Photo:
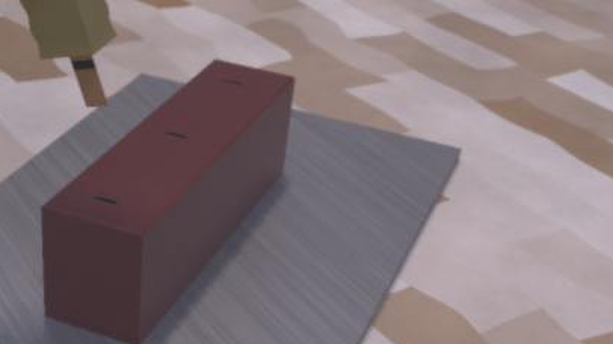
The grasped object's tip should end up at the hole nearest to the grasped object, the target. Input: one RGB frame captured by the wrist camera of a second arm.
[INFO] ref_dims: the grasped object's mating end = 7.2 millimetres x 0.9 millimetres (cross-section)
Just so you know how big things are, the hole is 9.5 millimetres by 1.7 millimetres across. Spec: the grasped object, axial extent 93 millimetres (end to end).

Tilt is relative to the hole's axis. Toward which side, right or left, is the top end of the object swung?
left
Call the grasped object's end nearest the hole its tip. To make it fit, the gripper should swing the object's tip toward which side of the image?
Left
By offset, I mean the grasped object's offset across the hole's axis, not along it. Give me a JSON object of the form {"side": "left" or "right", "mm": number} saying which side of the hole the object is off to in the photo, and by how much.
{"side": "left", "mm": 2}
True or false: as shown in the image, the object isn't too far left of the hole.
False
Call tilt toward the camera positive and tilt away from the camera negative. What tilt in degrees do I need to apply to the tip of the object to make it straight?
-4.1°
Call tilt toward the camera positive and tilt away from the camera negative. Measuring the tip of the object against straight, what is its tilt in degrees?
+4.1°
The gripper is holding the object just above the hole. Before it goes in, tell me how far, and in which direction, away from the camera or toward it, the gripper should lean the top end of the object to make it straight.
4.1 degrees, toward the camera
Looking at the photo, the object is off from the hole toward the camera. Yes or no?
Yes
